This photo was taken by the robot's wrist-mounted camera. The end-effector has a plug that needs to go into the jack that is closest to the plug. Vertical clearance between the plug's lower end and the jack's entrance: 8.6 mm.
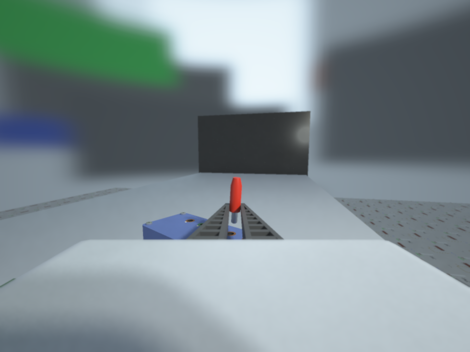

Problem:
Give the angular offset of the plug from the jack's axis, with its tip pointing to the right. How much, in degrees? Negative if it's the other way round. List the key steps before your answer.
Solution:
Tip at x=234, y=222
30 mm back along its center line: x=236, y=189
If it were straight, that would be at x=234, y=189
The difference has a component of 1.9 px to the right
At about 1.16 px/mm, that's 1.9 / 1.16 = 1.6 mm
Its top leans asin(1.6 / 30) = 3° that way, so its tip points to the left
=> -3
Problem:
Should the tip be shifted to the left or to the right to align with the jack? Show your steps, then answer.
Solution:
Tip at x=234, y=222, jack at x=230, y=233
Gap along the axis ≈ 8.6 mm
Pushed straight in, it lands at x=234, y=232
Its miss has a component of 3.6 px to the right
Scale that way ≈ 1.13 px/mm
Offset = 3.6 / 1.13 = 3.2 mm
=> left
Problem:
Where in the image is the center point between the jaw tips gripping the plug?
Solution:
x=235, y=205
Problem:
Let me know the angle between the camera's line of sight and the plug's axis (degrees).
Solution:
67 deg
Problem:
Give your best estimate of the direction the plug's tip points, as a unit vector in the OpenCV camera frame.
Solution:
[-0.06, 0.98, 0.16]
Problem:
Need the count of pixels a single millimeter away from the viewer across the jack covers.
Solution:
0.5
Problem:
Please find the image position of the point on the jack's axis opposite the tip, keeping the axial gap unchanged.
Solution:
x=230, y=224
